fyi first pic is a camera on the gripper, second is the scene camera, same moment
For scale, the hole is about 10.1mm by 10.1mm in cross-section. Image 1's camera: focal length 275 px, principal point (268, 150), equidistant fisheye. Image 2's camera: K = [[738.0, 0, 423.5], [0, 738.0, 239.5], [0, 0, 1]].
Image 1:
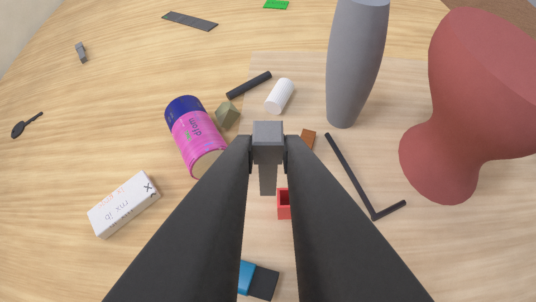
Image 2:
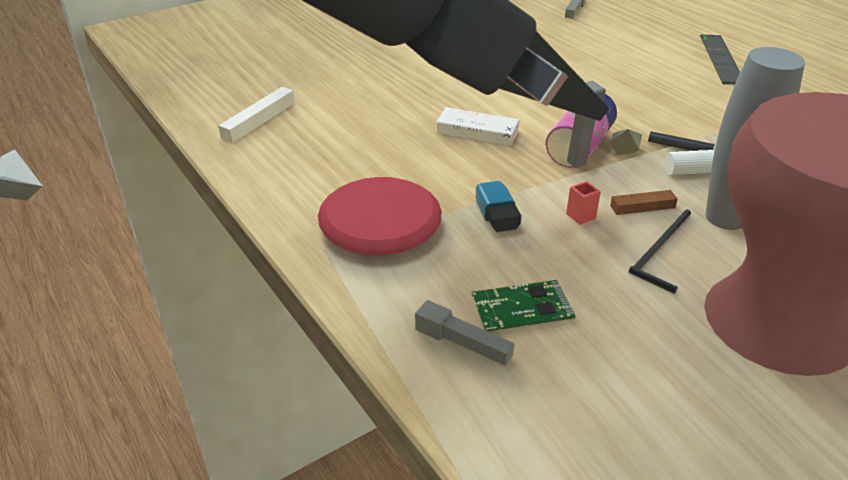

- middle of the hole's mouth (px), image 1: (288, 197)
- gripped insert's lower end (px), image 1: (267, 188)
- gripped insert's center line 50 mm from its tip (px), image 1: (267, 138)
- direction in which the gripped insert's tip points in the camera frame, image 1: [0.00, 0.54, 0.84]
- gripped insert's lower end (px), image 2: (576, 163)
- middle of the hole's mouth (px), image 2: (585, 188)
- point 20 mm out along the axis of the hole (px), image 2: (589, 161)
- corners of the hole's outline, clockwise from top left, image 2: (574, 186), (586, 182), (596, 190), (584, 194)
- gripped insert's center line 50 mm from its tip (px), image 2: (589, 93)
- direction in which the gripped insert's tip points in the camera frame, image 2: [-0.02, 0.75, 0.66]
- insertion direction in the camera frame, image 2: [0.00, 0.78, 0.62]
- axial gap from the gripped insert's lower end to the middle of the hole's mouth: 12.6 mm
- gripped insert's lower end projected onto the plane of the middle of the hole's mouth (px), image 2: (574, 179)
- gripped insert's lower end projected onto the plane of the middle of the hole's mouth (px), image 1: (269, 197)
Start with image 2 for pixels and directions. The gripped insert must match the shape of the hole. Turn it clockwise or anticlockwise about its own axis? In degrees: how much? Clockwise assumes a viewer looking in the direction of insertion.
0 deg
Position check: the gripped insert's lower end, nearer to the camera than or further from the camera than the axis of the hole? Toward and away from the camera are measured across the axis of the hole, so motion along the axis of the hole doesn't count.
further
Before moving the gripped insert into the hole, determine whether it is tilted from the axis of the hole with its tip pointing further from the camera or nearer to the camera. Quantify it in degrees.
further, 3 deg
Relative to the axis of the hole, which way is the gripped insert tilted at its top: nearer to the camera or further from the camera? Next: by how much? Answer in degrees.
nearer, 3 deg
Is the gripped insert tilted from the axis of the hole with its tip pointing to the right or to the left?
left
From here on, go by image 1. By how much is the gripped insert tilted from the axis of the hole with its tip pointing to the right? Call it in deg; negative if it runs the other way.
-3
